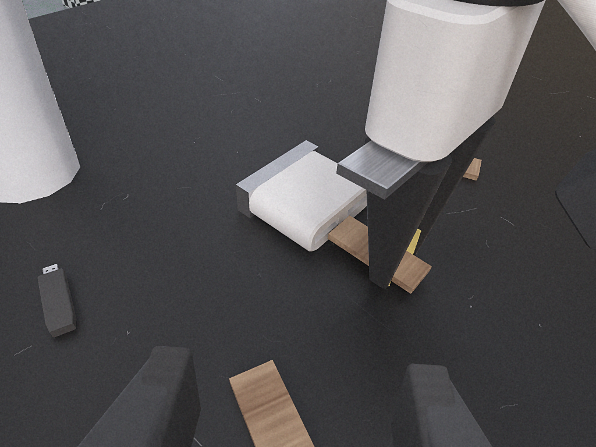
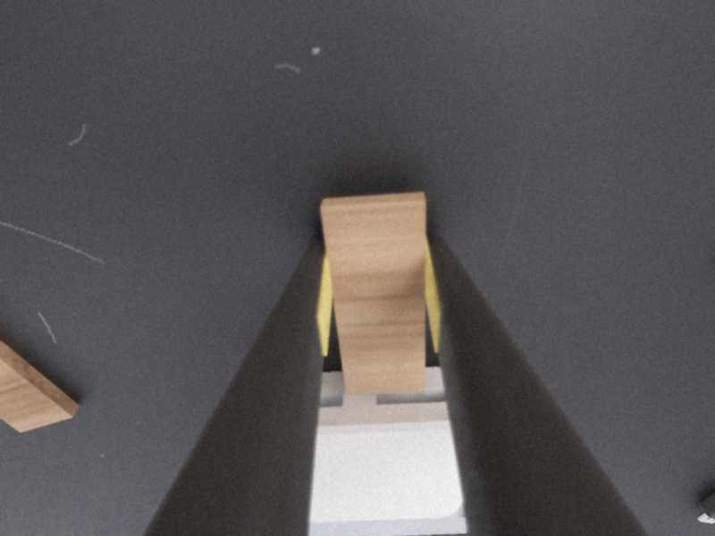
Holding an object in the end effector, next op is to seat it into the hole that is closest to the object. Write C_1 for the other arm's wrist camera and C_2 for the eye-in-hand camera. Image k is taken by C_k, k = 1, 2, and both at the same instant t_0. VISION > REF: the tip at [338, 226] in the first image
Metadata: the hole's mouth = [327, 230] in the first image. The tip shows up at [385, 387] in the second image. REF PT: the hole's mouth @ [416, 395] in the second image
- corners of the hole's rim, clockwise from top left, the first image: [315, 237], [339, 217], [338, 224], [314, 244]
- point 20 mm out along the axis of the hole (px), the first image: [352, 246]
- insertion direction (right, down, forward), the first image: [-0.75, -0.49, 0.44]
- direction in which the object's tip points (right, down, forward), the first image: [-0.76, -0.51, 0.40]
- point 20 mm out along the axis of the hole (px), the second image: [417, 348]
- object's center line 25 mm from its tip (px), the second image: [381, 324]
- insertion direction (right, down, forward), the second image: [0.07, 0.81, 0.58]
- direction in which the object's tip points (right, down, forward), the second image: [0.08, 0.83, 0.54]
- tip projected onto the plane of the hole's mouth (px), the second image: [385, 392]
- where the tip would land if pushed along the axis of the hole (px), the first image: [335, 224]

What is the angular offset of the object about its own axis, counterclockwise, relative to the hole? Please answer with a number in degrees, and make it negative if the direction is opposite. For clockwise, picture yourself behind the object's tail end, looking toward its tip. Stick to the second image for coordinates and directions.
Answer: -1

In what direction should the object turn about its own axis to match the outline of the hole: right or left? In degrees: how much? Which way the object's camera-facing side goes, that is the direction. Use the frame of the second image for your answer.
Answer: 1° right

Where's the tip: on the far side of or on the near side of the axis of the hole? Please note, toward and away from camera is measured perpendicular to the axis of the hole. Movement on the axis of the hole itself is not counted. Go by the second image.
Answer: far side

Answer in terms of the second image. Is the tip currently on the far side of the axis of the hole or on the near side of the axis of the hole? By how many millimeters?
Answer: 0.8 mm to the far side

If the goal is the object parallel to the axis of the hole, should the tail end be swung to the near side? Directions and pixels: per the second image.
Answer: yes

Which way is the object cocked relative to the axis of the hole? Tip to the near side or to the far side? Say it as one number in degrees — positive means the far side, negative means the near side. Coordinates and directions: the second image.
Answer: -2

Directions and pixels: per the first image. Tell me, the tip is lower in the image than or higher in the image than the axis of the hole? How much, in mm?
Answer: 6.2 mm higher

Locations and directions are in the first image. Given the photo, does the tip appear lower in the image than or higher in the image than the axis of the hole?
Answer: higher
